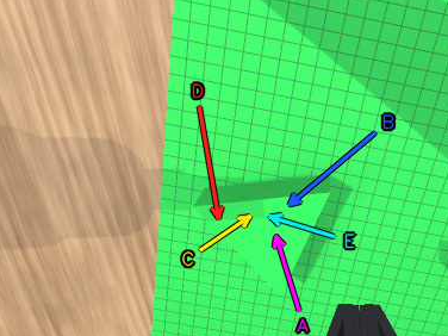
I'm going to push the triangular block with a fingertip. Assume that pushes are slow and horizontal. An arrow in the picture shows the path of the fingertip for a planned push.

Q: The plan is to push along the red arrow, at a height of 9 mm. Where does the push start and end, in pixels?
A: From (199, 107) to (218, 217)

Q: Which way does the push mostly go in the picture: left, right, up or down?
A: down

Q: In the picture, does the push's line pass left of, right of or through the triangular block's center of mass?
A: Left of it

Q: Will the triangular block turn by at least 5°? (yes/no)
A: yes
